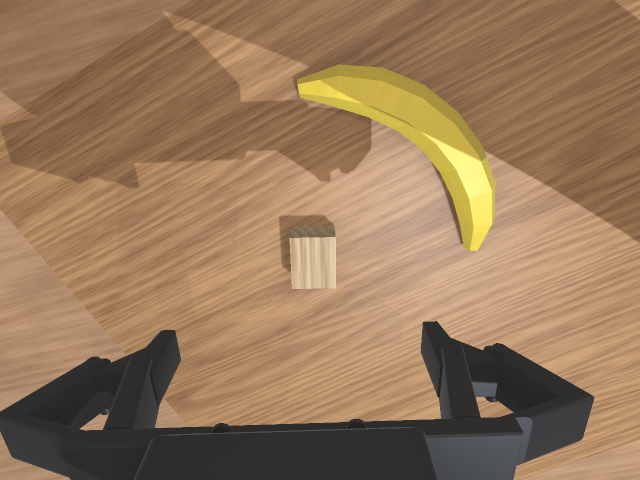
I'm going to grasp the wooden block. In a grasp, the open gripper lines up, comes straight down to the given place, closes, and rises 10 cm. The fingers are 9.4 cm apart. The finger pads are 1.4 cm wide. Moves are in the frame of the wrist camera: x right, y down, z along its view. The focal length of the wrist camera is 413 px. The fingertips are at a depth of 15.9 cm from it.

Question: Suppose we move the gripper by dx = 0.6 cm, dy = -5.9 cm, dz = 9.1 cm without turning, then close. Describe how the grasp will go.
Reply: The fingers miss it, and close on air.

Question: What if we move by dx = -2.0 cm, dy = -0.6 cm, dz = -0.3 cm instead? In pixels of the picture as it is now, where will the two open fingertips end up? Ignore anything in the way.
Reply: [123, 330] and [371, 322]

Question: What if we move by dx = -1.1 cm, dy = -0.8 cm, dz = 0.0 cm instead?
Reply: [149, 324] and [392, 316]
